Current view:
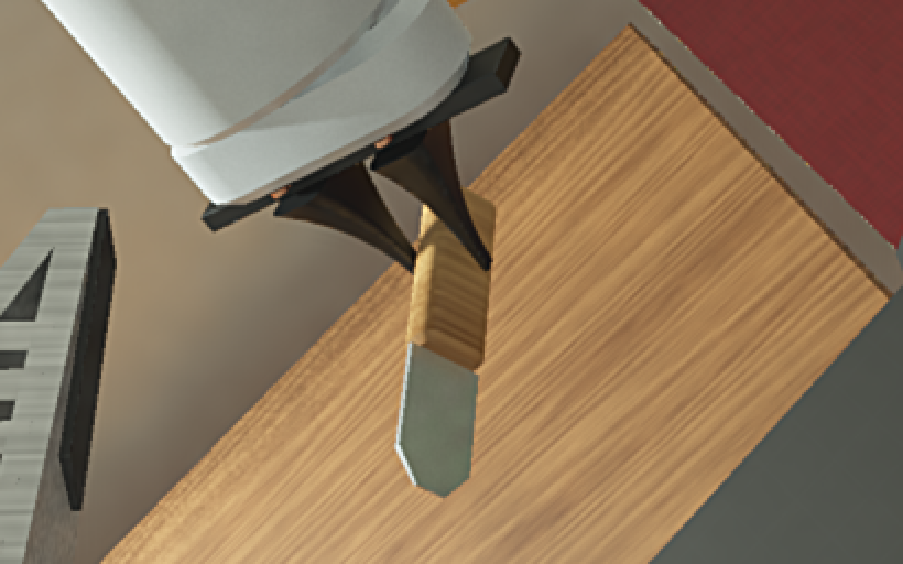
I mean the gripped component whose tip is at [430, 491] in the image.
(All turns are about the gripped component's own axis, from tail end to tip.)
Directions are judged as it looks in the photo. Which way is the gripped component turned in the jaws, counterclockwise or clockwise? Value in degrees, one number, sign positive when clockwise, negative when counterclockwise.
-17
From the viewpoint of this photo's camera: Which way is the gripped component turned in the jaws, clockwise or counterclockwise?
counterclockwise
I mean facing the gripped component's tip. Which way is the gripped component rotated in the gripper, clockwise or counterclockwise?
counterclockwise
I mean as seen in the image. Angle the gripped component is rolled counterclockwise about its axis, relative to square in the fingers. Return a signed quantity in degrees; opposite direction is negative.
17
